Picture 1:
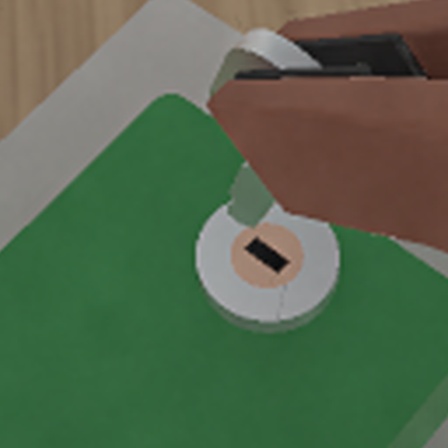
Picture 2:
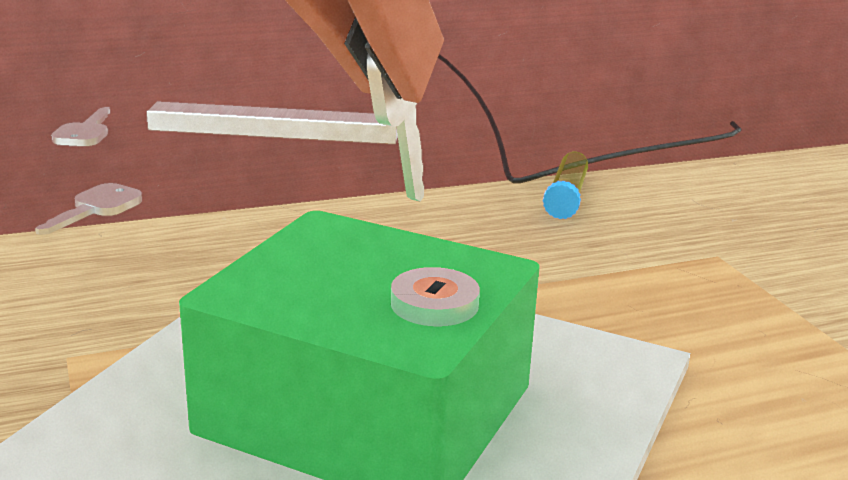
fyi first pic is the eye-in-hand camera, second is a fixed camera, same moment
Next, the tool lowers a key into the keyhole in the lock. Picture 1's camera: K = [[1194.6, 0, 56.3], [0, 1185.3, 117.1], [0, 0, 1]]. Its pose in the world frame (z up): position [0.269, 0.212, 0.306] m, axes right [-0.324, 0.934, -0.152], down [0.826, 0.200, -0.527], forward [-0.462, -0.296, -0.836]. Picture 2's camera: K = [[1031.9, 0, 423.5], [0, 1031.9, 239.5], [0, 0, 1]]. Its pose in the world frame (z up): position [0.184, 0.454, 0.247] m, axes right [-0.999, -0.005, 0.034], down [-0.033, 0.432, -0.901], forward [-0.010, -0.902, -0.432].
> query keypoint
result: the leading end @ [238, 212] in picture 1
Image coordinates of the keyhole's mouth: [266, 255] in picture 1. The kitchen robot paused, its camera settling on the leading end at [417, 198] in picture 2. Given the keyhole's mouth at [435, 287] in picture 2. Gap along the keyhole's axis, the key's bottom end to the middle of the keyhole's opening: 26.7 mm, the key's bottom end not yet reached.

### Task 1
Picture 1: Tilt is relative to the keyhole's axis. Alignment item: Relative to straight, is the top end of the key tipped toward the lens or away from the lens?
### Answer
The top end is tipped 12° toward the lens.

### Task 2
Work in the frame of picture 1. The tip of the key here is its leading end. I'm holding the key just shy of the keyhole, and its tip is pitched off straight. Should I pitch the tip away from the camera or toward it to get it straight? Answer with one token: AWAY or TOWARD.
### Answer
TOWARD

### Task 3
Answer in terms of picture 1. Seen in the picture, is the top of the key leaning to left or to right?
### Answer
right

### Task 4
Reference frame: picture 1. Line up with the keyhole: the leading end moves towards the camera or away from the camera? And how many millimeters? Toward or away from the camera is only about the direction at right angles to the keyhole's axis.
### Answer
Away, 5.0 mm

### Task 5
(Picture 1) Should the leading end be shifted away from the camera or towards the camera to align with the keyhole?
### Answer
Away

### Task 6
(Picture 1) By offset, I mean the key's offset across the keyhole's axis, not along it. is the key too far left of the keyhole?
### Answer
yes

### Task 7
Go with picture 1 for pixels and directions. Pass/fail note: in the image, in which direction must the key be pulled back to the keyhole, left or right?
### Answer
Right
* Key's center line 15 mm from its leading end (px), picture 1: [257, 186]
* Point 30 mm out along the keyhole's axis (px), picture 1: [265, 175]
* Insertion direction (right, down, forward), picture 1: [0.15, 0.53, 0.84]
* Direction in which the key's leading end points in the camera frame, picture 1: [-0.05, 0.34, 0.94]
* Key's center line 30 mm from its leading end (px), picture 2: [405, 109]
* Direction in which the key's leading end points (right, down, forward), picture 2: [0.11, 0.76, 0.65]
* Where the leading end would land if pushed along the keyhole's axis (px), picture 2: [414, 281]
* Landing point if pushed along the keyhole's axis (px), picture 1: [242, 280]

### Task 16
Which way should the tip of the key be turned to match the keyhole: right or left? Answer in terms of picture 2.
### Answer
Left

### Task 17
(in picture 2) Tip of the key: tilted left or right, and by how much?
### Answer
Right by 8°
